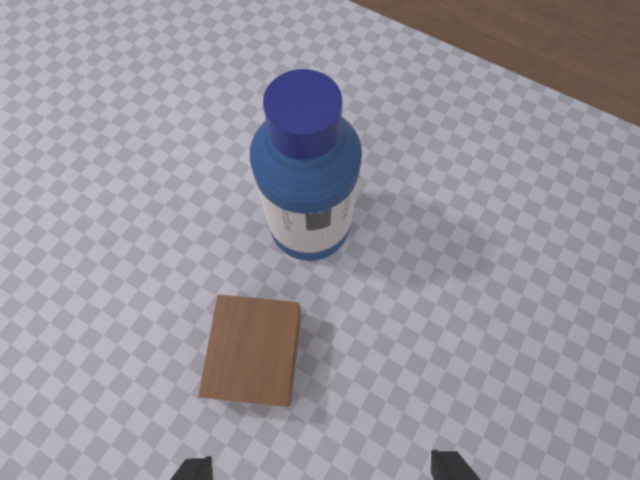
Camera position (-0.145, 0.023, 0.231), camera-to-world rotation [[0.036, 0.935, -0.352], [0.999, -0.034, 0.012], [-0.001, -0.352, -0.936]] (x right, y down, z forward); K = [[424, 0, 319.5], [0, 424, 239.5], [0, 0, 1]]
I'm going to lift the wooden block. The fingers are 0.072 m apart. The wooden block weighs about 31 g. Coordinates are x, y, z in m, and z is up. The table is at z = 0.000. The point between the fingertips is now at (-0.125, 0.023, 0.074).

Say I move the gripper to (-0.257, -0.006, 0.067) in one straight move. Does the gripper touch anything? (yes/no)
yes
